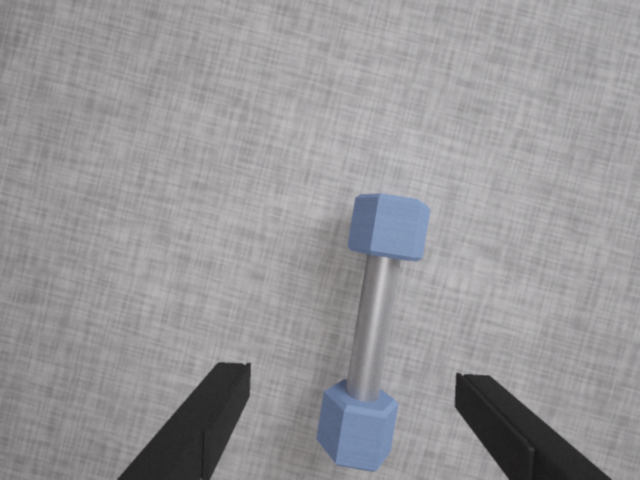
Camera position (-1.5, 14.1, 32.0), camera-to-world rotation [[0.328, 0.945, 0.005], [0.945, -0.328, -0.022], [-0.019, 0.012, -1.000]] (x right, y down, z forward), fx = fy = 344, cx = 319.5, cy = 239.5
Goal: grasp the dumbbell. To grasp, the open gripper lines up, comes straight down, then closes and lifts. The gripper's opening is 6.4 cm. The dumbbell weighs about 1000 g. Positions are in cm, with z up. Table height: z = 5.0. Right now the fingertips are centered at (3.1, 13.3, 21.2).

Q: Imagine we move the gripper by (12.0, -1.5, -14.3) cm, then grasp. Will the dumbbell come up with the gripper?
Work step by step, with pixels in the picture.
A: Open fingertips: (328, 458) and (416, 463)
Their height above the table: 1.9 cm
Way in: clear.
Between the pads: nothing. They close 0.3 cm to the side of it.
Answer: No.
